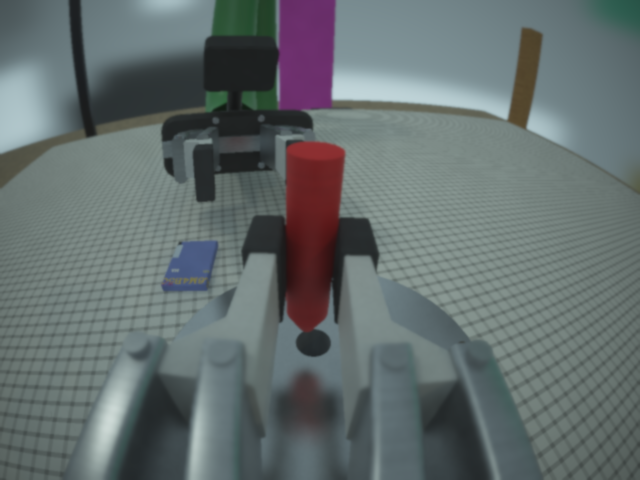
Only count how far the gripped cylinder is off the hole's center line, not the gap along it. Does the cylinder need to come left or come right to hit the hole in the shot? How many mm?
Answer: Right, 2.8 mm
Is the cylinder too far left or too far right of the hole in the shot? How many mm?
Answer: Left, 2.8 mm
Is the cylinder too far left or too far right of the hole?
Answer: left
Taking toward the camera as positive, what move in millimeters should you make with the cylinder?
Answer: -5.0 mm
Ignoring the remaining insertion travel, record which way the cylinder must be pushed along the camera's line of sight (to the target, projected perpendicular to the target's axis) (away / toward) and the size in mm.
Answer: Away, 5.0 mm
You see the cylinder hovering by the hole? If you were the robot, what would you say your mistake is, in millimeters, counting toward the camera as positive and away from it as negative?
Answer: +5.0 mm
